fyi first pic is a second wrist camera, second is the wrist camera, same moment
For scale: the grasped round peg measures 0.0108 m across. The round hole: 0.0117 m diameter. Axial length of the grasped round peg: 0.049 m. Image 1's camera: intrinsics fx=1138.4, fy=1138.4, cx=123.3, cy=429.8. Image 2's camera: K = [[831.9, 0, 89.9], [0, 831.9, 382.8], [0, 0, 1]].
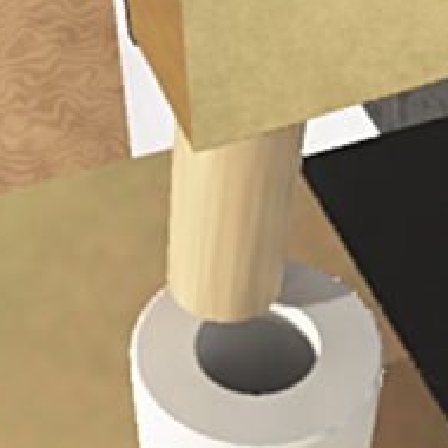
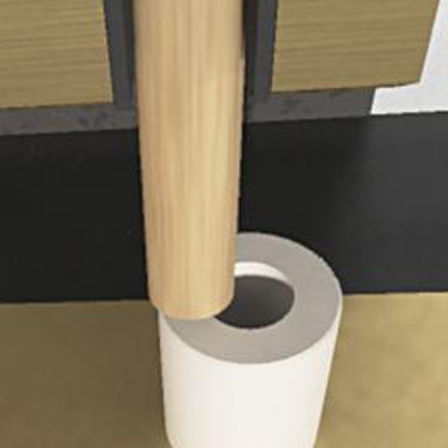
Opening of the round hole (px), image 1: (256, 345)
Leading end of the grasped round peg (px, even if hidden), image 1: (223, 288)
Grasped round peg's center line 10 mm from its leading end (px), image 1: (231, 211)
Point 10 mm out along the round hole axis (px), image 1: (258, 272)
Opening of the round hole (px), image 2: (248, 294)
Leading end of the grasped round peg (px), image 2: (191, 297)
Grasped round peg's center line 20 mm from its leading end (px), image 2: (190, 165)
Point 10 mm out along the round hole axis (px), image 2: (252, 238)
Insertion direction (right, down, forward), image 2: [0.11, 0.59, 0.80]
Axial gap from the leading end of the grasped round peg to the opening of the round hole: 0.5 mm
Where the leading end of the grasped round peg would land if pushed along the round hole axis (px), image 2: (191, 299)
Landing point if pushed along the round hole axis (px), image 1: (223, 291)
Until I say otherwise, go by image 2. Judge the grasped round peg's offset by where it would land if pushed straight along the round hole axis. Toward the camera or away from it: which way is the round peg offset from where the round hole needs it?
Toward
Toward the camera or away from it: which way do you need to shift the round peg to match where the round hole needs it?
Away
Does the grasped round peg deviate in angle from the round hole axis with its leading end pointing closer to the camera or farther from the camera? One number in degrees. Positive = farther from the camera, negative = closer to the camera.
-4.6
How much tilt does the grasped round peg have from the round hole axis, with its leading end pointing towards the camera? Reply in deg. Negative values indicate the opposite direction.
4.6
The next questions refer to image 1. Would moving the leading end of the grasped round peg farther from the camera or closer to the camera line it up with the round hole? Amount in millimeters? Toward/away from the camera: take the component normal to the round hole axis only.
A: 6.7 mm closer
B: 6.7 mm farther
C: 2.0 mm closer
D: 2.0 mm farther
A
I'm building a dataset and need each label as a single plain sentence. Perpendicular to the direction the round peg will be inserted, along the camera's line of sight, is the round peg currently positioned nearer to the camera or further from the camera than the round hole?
It is positioned further from the camera.
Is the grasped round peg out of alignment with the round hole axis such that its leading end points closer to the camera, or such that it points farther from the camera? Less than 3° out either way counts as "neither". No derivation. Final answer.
neither
